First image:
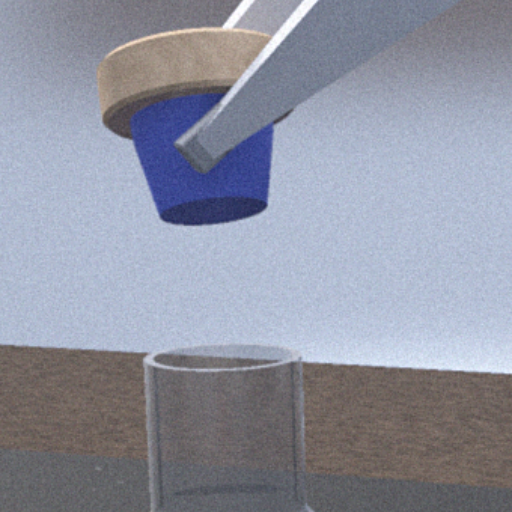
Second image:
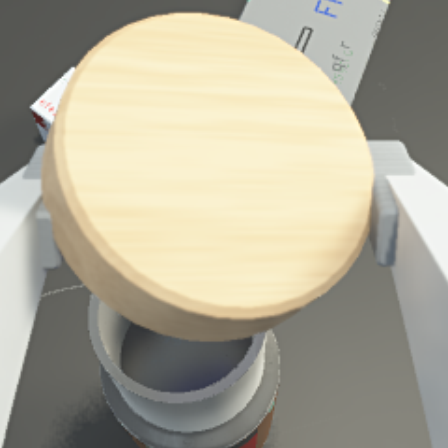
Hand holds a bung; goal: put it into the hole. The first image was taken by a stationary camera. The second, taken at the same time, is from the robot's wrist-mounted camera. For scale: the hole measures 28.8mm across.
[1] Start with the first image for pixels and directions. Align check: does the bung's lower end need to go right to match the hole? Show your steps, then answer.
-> Bottom at x=213, y=211, hole at x=223, y=356
Gap along the axis ≈ 30.2 mm
Pushed straight in, it lands at x=219, y=357
Its miss has a component of 3.9 px left
Scale that way ≈ 4.89 px/mm
Offset = 3.9 / 4.89 = 0.8 mm
Answer: Yes

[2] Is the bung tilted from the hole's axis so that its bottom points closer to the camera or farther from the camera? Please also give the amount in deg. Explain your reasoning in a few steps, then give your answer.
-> If it were straight, the bung would be seen about 84° from end-on
It's seen about 104° from end-on
Its rear end leans 104 - 84 = 20° farther from the camera, so its bottom points closer to the camera
Answer: 20 deg closer

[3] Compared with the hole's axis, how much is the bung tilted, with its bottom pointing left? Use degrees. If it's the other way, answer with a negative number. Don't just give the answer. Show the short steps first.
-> Bottom at x=213, y=211
30 mm back along its center line: x=195, y=69
If it were straight, that would be at x=207, y=61
The difference has a component of 13.2 px left
At about 5.01 px/mm, that's 13.2 / 5.01 = 2.6 mm
Its rear end leans asin(2.6 / 30) = 5° that way, so its bottom points right
Answer: -5

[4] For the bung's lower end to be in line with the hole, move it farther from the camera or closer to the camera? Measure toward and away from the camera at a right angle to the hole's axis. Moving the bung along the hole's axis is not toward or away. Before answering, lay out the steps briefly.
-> The first image: bottom at x=213, y=211, hole at x=223, y=356
The second image: bottom at x=153, y=247, hole at x=177, y=314
Let g be the gap along the axis, d the offset away from the first image's camera, and s the offset to the right in the first image
s ≈ -0.8 mm
In the first image it looks 29.4 mm out along the axis: 0.98 g + 0.18 d = 29.4
In the second image it looks -1.1 mm across the axis (right is positive): 0.89 d - 0.45 s = -1.1
Solving: g = 30.3 mm, d = -1.6 mm
Answer: Farther

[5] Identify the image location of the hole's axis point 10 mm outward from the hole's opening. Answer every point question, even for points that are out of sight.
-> x=221, y=308

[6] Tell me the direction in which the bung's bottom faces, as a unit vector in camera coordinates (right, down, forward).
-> [0.15, 0.98, -0.13]

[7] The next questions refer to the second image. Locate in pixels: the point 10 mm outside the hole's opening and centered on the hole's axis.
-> x=173, y=297

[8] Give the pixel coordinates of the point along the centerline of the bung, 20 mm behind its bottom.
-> x=195, y=191

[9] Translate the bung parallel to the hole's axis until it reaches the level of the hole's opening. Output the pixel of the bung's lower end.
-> x=169, y=308

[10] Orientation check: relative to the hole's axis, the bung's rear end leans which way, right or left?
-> Right
